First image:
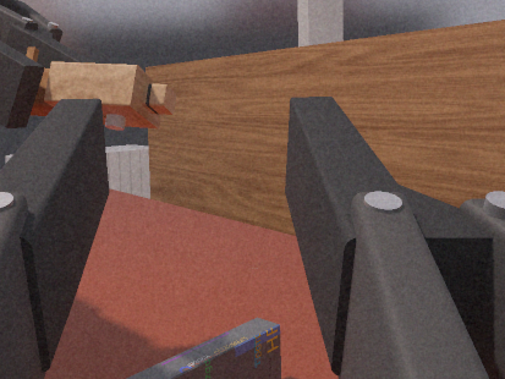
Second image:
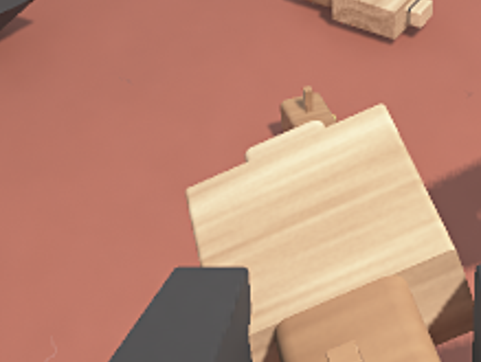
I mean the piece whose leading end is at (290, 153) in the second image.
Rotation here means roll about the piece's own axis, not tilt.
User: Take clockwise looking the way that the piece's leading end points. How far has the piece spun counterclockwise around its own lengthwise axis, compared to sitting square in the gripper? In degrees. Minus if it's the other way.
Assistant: 17

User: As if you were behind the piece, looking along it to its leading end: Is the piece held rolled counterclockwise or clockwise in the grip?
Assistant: counterclockwise

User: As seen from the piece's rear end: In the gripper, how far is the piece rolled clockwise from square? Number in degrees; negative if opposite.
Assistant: -17

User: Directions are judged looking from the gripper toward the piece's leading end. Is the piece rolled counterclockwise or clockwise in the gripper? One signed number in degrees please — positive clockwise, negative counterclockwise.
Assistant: -17
